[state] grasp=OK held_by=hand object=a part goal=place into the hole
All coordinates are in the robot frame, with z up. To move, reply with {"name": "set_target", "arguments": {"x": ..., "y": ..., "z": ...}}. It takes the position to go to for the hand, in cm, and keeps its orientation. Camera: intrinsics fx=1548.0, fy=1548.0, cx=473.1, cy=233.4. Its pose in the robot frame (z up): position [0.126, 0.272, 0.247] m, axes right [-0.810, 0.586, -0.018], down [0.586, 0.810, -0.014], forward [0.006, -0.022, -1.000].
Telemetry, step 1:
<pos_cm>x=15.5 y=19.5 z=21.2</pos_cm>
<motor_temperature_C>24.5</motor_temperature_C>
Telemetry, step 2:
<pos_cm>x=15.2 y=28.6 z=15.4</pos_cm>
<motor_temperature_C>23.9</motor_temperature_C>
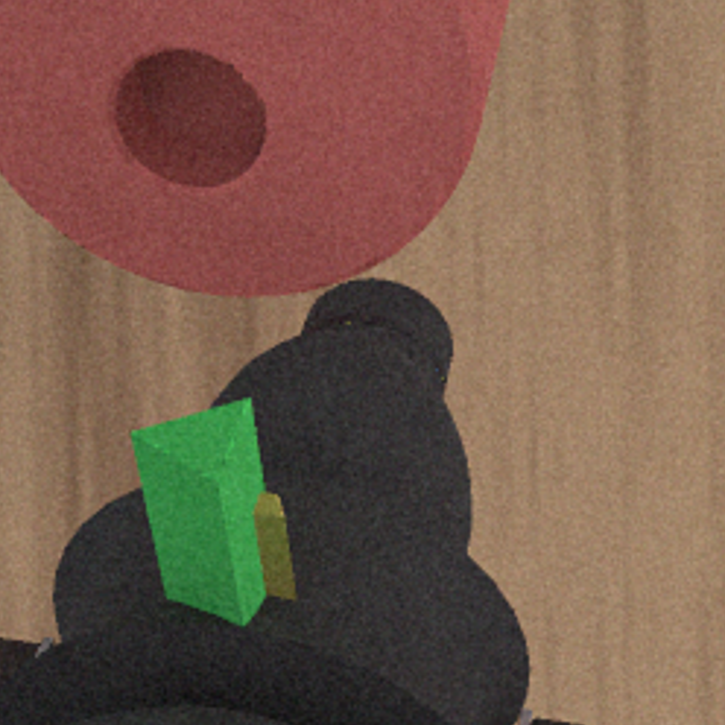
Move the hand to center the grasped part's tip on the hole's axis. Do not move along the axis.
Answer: {"name": "set_target", "arguments": {"x": 15.8, "y": 26.7, "z": 15.9}}
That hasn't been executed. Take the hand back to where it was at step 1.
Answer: {"name": "set_target", "arguments": {"x": 15.5, "y": 19.5, "z": 21.2}}
